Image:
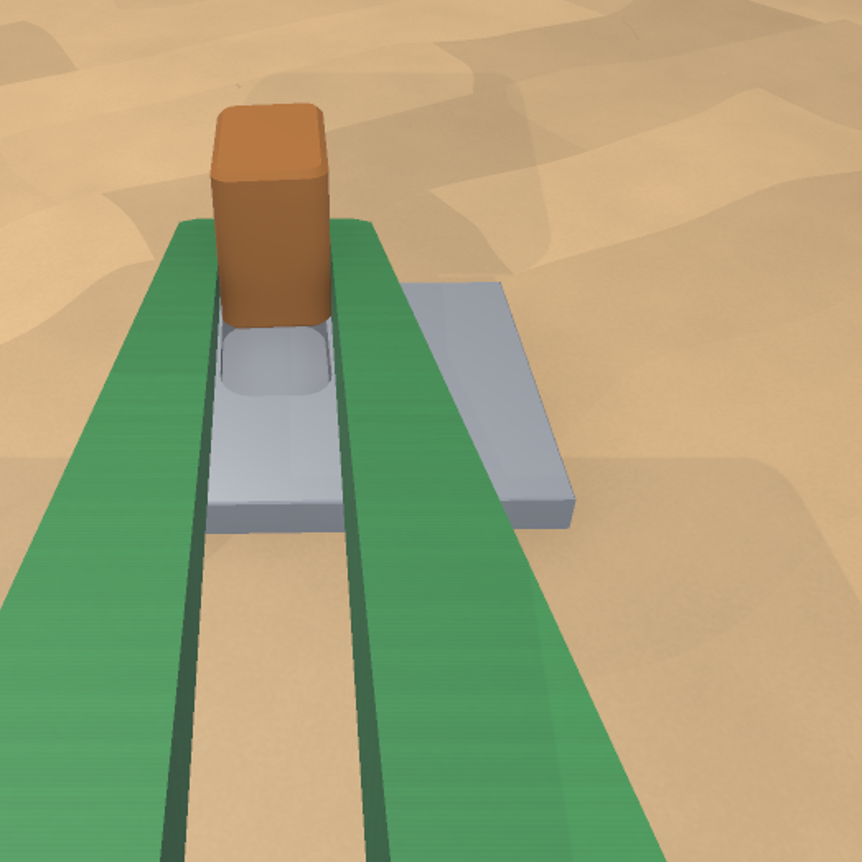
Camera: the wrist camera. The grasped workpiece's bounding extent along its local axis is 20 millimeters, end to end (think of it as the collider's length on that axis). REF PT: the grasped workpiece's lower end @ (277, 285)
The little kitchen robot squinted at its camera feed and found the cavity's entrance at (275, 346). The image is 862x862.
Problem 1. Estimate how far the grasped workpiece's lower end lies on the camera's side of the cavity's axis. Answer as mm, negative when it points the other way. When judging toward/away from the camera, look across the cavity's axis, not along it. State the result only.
+40.1
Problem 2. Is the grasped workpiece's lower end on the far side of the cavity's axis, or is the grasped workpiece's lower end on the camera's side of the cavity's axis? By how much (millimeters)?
camera's side, 40.1 mm
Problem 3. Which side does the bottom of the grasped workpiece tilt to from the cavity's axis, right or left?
right
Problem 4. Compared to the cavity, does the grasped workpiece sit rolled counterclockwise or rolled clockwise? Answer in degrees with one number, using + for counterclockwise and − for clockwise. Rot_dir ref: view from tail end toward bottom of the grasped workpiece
-1
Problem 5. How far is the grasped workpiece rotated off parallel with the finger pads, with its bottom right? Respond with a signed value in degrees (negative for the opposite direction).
+3
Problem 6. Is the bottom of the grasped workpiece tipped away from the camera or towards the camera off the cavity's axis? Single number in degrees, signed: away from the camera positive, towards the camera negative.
-3
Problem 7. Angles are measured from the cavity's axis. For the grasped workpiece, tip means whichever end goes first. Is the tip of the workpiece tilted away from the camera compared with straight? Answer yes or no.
no
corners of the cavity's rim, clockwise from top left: (222, 302), (324, 301), (333, 395), (219, 396)
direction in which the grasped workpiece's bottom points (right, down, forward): [0.04, 0.86, 0.51]
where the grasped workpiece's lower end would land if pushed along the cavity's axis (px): (276, 516)
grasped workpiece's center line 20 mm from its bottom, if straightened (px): (277, 141)
